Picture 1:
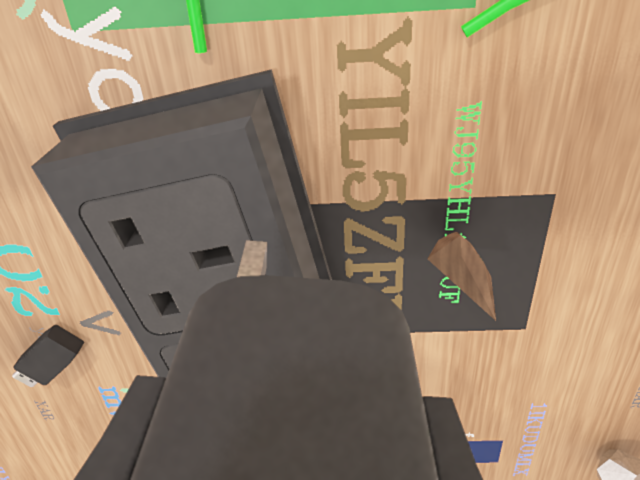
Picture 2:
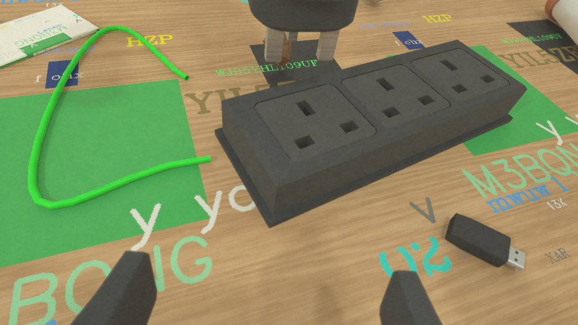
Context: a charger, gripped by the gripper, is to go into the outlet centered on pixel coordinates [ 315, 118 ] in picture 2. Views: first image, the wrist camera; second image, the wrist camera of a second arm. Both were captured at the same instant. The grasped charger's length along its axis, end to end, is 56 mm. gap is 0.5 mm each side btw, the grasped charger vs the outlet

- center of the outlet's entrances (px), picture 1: (183, 263)
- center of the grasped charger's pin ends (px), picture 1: (301, 299)
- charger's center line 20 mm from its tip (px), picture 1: (296, 372)
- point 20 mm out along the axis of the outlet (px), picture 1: (159, 321)
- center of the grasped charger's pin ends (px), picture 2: (294, 46)
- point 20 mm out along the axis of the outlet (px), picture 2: (324, 78)
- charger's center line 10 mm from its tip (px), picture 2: (296, 24)
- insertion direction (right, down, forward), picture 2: [-0.11, 0.64, 0.76]
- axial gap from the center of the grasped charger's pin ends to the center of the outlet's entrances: 15.6 mm
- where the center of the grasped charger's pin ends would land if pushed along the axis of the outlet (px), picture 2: (289, 76)
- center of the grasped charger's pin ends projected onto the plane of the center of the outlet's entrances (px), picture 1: (305, 256)

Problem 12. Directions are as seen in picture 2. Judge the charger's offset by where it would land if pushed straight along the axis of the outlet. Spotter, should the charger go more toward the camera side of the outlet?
Yes

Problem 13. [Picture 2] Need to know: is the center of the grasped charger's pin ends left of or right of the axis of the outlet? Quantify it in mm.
14.3 mm left

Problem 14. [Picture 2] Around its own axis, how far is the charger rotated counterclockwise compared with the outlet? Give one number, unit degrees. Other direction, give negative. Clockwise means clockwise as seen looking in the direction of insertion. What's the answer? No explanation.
-18.1

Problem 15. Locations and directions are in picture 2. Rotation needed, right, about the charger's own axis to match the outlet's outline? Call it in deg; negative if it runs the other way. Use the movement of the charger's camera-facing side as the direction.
18.1

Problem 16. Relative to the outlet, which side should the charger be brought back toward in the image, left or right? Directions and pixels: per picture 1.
Left

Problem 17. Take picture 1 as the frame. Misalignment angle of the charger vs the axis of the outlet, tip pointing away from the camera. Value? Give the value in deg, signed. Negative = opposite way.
0.1

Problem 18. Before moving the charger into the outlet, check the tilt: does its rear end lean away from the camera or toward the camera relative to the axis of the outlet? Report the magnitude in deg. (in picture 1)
0.1° toward
